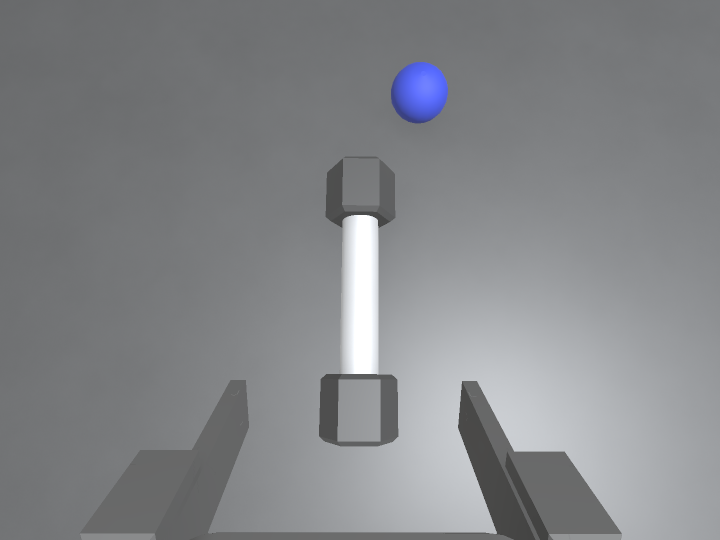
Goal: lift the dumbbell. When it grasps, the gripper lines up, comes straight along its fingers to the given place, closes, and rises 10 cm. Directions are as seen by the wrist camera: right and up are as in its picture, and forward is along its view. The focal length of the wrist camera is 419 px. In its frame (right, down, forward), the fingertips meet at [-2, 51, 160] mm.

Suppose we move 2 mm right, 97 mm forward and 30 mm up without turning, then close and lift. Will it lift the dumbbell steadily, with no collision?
No
